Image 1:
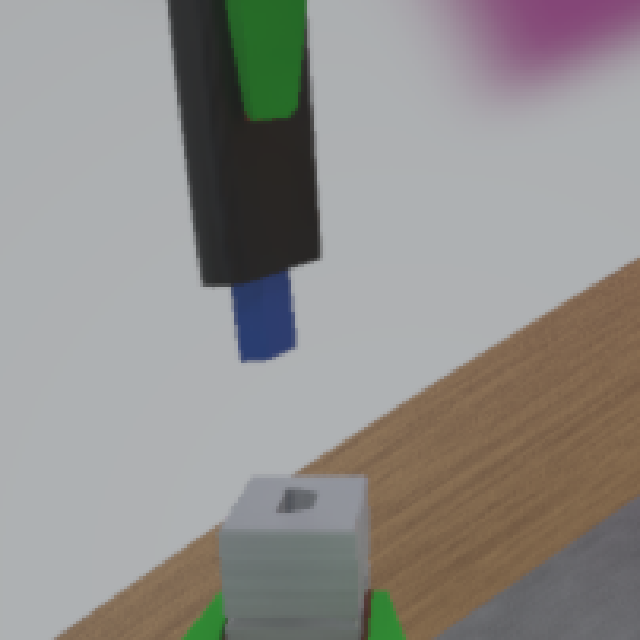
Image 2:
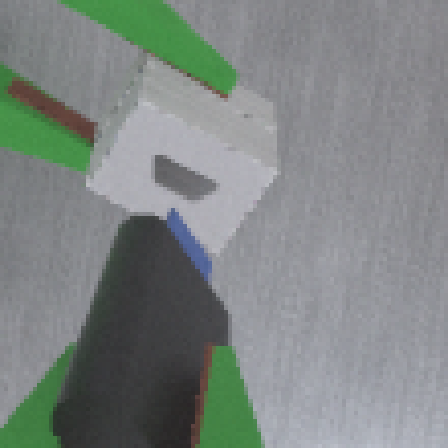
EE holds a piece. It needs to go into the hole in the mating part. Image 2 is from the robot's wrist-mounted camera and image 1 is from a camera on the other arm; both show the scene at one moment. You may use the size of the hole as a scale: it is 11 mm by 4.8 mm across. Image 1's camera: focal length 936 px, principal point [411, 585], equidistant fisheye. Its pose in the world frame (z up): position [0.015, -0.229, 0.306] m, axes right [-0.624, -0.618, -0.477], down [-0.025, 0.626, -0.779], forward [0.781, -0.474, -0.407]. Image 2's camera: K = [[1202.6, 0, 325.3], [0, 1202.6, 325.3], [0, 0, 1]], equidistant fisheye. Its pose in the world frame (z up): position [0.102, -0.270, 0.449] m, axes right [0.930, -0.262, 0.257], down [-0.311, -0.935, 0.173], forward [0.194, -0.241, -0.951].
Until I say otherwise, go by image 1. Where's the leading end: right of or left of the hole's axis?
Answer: Left
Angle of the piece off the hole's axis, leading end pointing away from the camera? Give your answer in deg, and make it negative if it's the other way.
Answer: 6
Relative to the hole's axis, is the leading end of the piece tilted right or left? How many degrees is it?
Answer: Right, 4 degrees
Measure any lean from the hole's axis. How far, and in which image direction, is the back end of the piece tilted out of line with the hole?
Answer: 4° to the left
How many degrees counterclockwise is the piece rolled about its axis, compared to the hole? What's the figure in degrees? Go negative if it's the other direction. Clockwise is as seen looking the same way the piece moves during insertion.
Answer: -27
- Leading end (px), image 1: [272, 353]
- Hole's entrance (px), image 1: [298, 500]
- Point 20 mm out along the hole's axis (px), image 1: [293, 352]
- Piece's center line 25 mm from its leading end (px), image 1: [253, 159]
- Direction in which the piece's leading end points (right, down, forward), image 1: [0.06, 0.87, 0.48]
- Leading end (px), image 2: [182, 240]
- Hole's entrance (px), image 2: [180, 180]
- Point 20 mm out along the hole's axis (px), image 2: [175, 255]
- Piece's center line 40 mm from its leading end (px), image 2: [146, 416]
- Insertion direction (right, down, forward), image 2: [-0.06, -0.61, 0.79]
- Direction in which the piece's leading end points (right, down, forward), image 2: [-0.01, -0.52, 0.85]
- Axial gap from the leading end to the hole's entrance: 20.0 mm
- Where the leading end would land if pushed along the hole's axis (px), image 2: [187, 166]
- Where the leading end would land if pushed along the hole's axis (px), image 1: [278, 500]
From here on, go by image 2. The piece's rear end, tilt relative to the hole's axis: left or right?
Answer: Left
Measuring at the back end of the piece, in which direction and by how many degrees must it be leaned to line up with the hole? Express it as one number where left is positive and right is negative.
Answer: -4°
